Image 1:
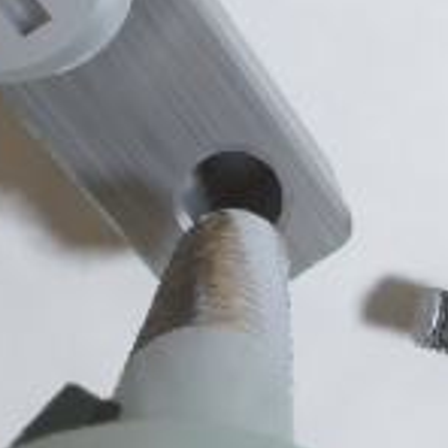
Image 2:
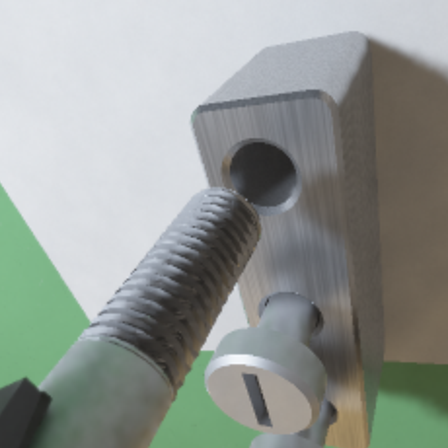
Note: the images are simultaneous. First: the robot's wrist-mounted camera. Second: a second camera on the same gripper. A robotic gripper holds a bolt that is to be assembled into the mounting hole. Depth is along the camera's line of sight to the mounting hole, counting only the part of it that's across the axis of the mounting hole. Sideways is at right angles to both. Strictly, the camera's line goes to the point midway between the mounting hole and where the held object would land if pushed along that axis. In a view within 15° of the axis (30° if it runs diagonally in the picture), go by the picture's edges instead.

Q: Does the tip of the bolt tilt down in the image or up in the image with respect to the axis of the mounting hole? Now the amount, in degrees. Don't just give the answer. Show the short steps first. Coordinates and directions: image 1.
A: Tip at (233, 260)
50 mm back along its center line: (206, 404)
If it were straight, that would be at (208, 401)
The difference has a component of 2.8 px down in the image
At about 7.86 px/mm, that's 2.8 / 7.86 = 0.4 mm
Its tail end leans asin(0.4 / 50) = 0° that way
Answer: 0°
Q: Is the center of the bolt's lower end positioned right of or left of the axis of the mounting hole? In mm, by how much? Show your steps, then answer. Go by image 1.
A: Tip at (233, 260), mounting hole at (234, 200)
Gap along the axis ≈ 29.6 mm
Pushed straight in, it lands at (240, 216)
Its miss has a component of 5.0 px right
Scale that way ≈ 4.77 px/mm
Offset = 5.0 / 4.77 = 1.0 mm
Answer: Right, 1.0 mm
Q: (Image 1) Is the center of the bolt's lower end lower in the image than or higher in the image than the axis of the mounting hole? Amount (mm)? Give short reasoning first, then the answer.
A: Tip at (233, 260), mounting hole at (234, 200)
Gap along the axis ≈ 29.6 mm
Pushed straight in, it lands at (240, 216)
Its miss has a component of 16.4 px down in the image
Scale that way ≈ 4.46 px/mm
Offset = 16.4 / 4.46 = 3.7 mm
Answer: Lower, 3.7 mm
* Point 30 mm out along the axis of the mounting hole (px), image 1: (224, 241)
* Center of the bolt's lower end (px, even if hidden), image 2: (224, 221)
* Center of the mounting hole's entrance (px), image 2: (260, 179)
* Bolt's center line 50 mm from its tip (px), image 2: (120, 378)
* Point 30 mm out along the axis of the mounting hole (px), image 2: (224, 235)
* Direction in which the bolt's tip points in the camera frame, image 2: [0.34, -0.64, 0.69]
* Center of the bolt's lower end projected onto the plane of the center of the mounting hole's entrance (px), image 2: (261, 167)
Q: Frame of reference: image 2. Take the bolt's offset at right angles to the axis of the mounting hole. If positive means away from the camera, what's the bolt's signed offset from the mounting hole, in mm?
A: -3.4 mm
